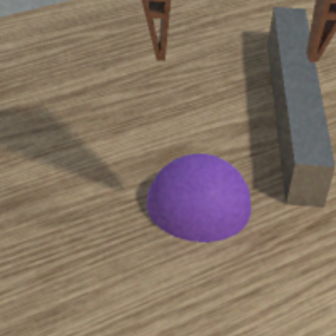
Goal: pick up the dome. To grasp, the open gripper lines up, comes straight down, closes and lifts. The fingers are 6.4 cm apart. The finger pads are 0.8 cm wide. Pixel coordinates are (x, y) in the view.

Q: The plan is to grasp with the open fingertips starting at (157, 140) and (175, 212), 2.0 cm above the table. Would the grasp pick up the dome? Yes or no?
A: No
